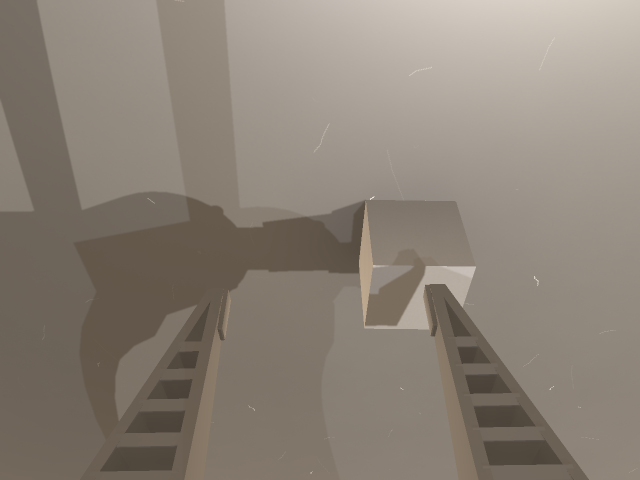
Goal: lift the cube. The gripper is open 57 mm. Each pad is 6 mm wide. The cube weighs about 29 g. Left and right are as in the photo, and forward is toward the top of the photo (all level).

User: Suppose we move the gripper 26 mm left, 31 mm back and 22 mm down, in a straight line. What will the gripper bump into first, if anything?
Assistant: The cube

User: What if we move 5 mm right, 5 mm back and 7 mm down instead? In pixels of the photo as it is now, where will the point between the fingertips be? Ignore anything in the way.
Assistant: (342, 283)

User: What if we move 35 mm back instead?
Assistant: (325, 361)

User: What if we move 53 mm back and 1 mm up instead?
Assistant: (324, 392)

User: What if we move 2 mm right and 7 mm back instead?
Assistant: (334, 306)
